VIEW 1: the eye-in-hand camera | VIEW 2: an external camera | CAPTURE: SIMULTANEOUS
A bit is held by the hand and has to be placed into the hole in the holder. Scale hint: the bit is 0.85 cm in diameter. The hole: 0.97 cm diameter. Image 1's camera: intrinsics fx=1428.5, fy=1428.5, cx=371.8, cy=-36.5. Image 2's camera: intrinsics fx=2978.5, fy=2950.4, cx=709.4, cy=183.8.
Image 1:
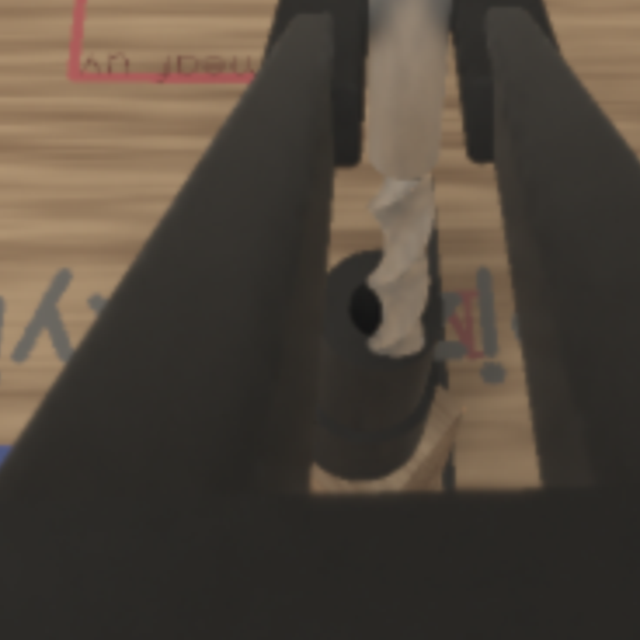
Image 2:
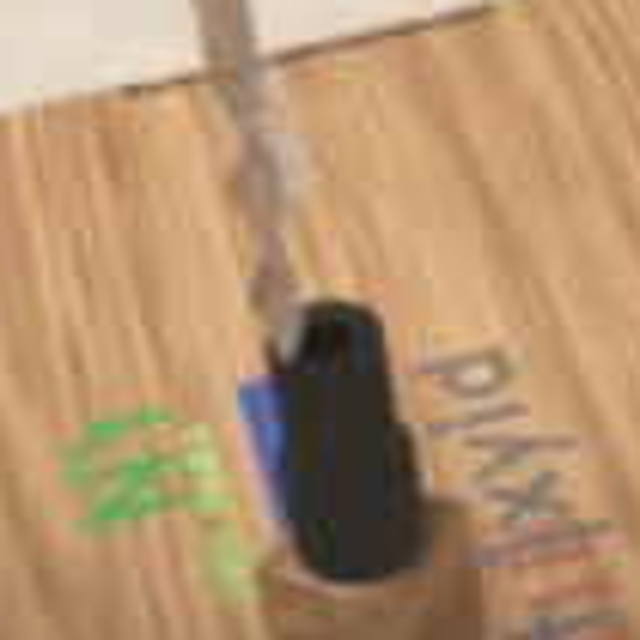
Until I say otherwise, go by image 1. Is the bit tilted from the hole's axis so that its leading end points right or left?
Right
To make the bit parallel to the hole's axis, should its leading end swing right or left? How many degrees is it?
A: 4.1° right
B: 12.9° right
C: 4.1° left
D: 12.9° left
C
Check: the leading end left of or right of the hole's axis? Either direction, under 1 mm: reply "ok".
Right
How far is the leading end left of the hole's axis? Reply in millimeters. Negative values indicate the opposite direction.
-3.3
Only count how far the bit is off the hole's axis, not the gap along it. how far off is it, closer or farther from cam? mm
closer, 5.9 mm
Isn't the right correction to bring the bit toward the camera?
No
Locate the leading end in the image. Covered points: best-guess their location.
(395, 343)
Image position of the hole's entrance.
(379, 308)
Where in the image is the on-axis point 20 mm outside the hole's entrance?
(391, 250)
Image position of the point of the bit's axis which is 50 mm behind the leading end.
(402, 177)
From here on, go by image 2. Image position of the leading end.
(284, 344)
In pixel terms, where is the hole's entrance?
(324, 338)
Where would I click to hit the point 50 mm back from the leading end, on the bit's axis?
(236, 88)
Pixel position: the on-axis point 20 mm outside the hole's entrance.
(306, 245)
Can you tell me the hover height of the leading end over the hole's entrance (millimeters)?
2.3 mm
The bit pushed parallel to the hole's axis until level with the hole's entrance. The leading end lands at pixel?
(286, 355)
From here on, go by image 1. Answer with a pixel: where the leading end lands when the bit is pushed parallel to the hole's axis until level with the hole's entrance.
(393, 349)
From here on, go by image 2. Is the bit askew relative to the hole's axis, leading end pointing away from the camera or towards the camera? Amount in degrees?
Towards, 4.0°
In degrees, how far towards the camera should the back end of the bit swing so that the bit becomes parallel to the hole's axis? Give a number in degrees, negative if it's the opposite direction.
4.0
